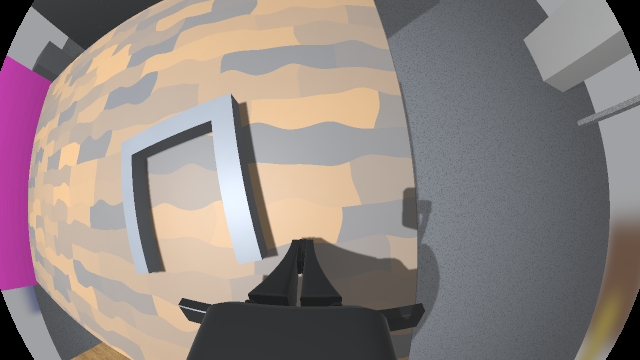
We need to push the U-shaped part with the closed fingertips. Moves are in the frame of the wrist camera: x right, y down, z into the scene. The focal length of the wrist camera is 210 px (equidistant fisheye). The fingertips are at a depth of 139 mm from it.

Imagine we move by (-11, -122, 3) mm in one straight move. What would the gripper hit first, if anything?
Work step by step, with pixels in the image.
Path of the gripper's tip: (303, 245) to (289, 75)
Height above the table: 10 mm to 21 mm
Nothing is in the way.
Answer: Nothing

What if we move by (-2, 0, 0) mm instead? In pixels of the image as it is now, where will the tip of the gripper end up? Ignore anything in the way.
(300, 245)

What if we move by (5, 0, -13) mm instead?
(309, 251)

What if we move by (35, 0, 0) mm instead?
(354, 244)
